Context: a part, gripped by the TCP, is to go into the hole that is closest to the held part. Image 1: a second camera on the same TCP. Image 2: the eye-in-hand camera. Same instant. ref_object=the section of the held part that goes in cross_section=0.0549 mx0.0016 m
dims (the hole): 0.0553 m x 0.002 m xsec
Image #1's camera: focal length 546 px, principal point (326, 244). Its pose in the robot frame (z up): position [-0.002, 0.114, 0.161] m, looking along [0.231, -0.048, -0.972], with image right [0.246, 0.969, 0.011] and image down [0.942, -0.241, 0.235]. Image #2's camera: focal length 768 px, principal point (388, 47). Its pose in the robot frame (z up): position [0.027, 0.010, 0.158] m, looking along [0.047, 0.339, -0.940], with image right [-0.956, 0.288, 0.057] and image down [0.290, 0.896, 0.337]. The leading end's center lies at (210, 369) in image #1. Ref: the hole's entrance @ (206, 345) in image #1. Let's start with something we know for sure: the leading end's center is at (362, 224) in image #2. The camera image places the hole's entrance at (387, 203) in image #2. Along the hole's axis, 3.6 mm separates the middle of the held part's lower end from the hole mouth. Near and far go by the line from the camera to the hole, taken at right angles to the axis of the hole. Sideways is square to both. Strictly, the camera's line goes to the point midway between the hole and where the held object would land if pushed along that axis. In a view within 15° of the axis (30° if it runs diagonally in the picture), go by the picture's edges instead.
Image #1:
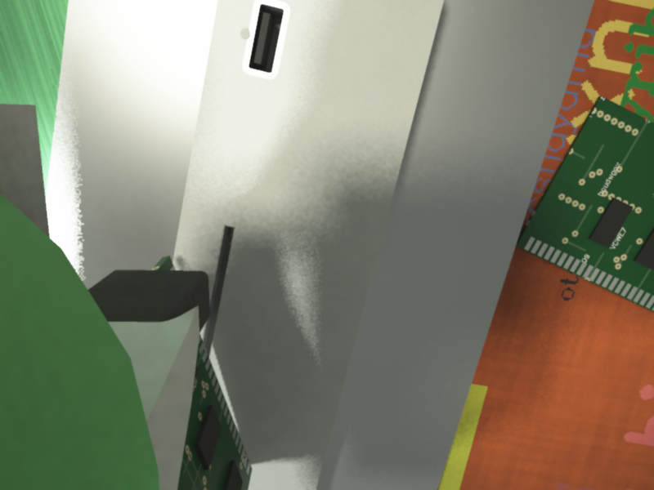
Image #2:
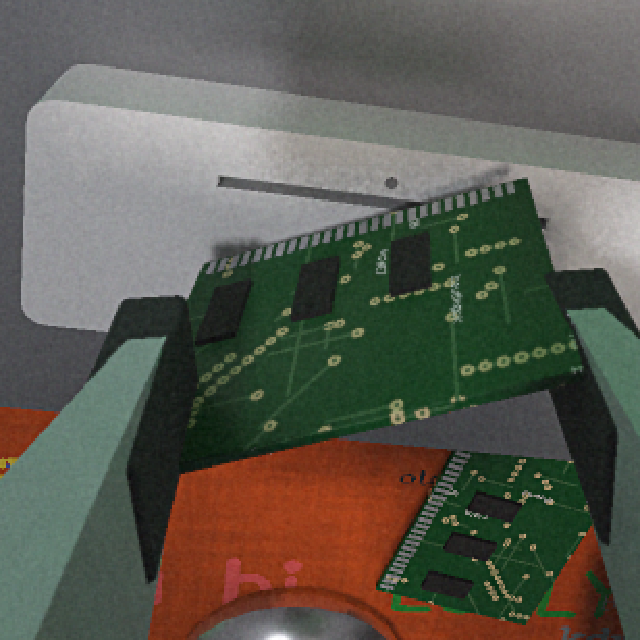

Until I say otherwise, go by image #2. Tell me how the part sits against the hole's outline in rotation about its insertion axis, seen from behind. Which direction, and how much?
Counterclockwise, 28 degrees

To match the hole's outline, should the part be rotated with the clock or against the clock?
with

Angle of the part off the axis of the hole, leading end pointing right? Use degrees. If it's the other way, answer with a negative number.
5

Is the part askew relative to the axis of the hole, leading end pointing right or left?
Right

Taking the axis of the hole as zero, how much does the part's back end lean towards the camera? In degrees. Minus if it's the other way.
1
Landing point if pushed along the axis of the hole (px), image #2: (361, 212)
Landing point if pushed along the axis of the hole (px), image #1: (213, 362)
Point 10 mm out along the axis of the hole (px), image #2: (390, 238)
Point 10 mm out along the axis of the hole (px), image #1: (196, 365)
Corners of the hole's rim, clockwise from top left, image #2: (221, 176), (546, 219), (543, 229), (220, 187)
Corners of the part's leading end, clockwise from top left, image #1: (163, 260), (171, 258), (251, 465), (244, 467)

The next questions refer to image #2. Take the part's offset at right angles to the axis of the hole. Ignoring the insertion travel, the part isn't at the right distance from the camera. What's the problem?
It's too far from the camera.

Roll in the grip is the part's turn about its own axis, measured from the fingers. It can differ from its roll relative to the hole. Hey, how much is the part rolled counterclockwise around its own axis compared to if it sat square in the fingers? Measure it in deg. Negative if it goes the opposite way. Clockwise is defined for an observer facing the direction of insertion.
16
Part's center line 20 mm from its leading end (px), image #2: (353, 303)

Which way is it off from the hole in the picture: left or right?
Left

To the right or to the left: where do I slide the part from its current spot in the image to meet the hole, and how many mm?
To the right, 4.3 mm
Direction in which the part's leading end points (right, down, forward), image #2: [0.03, -0.32, 0.95]
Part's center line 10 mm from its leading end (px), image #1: (200, 396)
